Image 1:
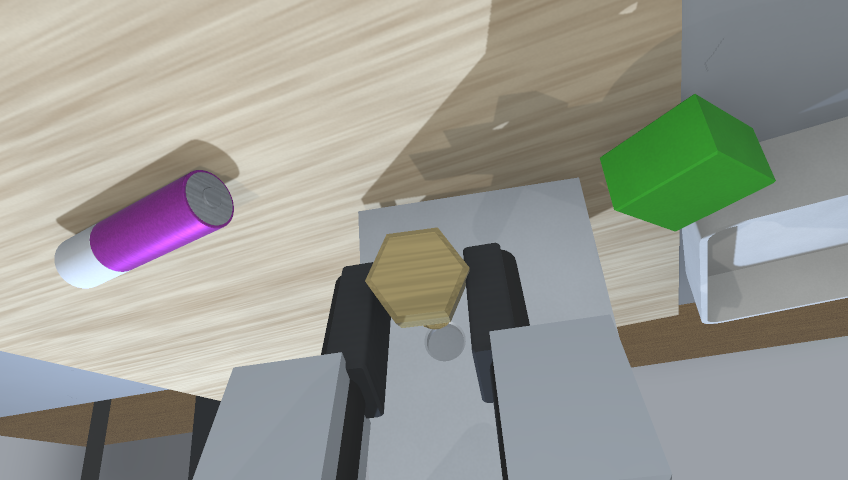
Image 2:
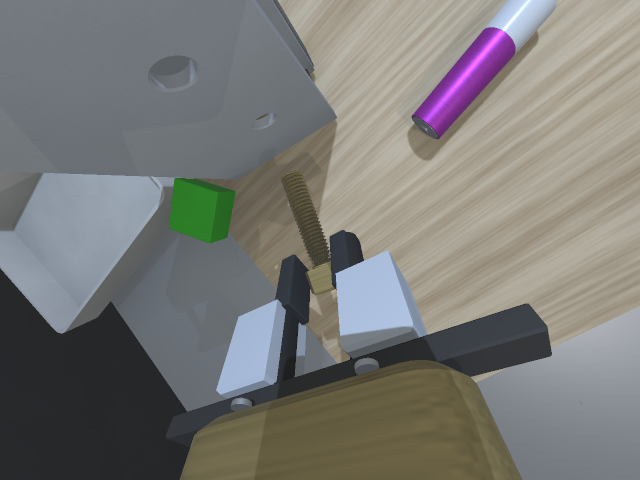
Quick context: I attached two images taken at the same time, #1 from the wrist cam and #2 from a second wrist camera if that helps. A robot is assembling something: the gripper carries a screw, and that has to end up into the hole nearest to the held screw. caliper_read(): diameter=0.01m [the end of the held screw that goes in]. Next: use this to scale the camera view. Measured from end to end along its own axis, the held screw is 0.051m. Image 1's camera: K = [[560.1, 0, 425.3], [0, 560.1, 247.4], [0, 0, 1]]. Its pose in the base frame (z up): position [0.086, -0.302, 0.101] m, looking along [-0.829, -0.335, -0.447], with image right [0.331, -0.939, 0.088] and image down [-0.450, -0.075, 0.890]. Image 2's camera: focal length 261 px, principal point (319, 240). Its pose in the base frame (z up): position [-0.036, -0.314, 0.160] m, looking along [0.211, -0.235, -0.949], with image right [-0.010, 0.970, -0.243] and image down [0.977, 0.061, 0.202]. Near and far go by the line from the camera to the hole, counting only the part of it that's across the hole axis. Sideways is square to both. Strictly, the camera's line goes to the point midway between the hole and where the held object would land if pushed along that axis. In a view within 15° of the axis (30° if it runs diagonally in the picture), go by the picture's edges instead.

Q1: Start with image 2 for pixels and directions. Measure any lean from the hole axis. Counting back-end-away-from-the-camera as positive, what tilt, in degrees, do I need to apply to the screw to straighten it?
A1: 11 degrees

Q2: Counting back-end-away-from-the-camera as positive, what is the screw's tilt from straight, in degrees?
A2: -11 degrees

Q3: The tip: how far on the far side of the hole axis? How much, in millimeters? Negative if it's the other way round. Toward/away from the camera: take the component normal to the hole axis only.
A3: +0.7

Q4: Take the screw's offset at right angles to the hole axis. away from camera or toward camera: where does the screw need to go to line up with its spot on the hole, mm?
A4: toward camera, 0.7 mm

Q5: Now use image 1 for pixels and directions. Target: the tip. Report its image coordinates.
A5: (434, 310)

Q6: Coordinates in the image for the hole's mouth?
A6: (444, 340)

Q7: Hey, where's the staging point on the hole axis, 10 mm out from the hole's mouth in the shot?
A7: (440, 330)

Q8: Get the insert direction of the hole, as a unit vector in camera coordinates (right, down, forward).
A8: [0.15, 0.43, 0.89]

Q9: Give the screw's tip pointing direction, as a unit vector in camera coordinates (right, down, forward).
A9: [0.08, 0.23, 0.97]

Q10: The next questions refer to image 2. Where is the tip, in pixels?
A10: (291, 175)

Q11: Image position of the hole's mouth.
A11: (264, 121)

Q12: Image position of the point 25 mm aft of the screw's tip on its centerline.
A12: (310, 229)

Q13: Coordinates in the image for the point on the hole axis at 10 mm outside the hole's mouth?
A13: (275, 143)

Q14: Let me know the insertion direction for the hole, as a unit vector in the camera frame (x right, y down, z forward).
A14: [-0.44, -0.89, -0.08]

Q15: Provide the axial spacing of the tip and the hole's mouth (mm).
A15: 24.6

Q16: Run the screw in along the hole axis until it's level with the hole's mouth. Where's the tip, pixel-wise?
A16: (264, 122)

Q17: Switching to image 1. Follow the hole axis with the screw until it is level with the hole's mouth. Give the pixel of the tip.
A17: (445, 338)
